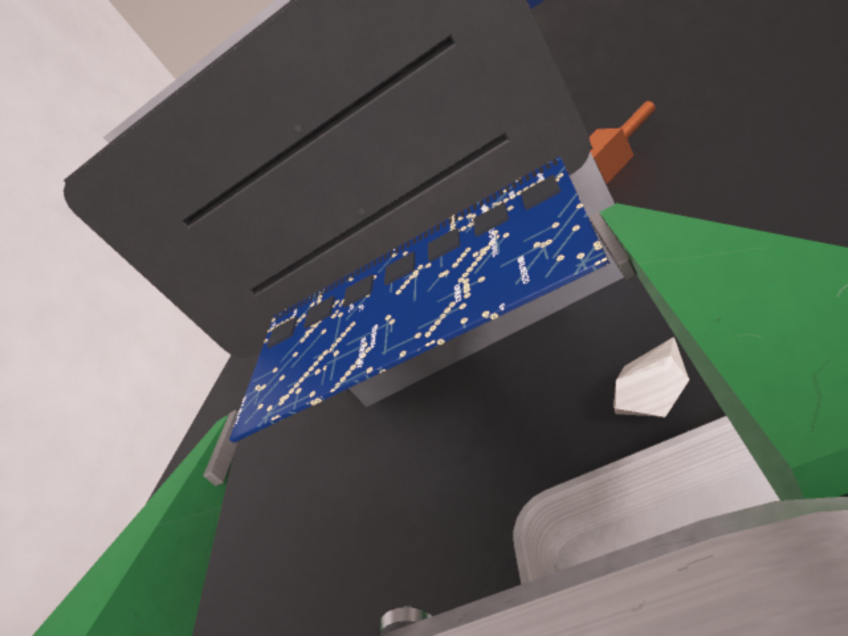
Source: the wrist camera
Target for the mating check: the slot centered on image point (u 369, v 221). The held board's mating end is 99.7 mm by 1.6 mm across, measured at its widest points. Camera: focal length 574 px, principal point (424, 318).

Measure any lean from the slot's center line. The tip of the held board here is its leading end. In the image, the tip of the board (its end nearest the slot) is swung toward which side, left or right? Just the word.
right
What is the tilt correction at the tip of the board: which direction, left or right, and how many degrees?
Left, 3°
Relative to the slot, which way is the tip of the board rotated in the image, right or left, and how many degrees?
Right, 3 degrees
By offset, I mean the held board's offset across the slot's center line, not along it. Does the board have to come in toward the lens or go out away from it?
out
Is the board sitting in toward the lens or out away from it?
in
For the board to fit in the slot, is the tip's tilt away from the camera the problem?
No
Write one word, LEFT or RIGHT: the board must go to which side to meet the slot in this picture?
LEFT
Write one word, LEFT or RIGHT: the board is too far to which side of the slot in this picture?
RIGHT
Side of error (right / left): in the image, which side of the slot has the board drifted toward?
Right
